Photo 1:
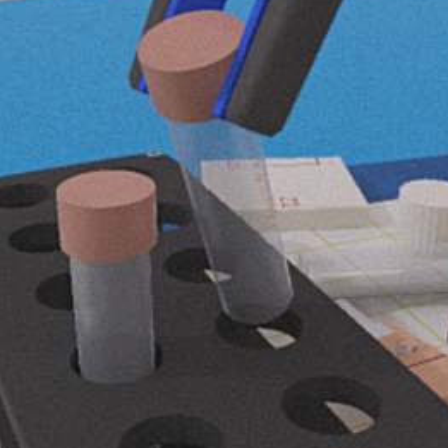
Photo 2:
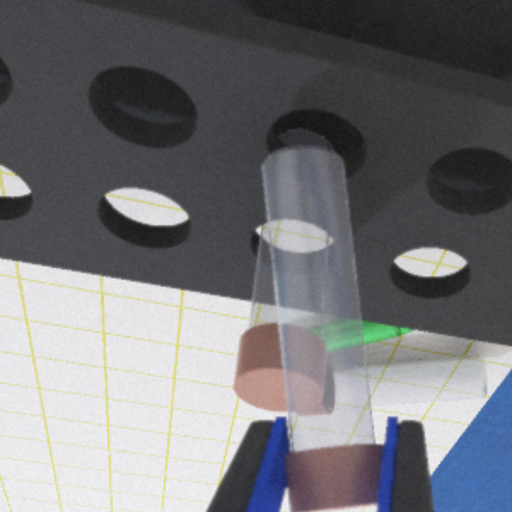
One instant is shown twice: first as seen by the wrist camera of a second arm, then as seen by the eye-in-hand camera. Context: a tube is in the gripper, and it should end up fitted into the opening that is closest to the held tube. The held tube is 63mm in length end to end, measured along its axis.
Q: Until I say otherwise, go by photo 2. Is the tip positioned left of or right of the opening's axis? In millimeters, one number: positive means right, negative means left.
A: -2

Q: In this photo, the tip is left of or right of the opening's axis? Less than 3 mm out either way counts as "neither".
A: neither

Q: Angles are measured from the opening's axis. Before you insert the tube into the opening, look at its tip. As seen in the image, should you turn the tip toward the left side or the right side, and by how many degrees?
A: The right side, 11 degrees

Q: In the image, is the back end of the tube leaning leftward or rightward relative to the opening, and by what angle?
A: Rightward, 11°

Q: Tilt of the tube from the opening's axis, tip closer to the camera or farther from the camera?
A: closer
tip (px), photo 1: (258, 299)
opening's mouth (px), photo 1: (258, 325)
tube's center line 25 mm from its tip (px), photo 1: (235, 210)
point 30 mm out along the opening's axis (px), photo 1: (261, 188)
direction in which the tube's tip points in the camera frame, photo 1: [0.18, 0.65, 0.74]
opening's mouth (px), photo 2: (316, 148)
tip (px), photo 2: (302, 160)
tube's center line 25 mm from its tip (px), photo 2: (317, 296)
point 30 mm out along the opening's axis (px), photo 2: (303, 281)
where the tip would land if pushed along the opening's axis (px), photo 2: (304, 141)
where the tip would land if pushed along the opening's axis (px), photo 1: (257, 319)
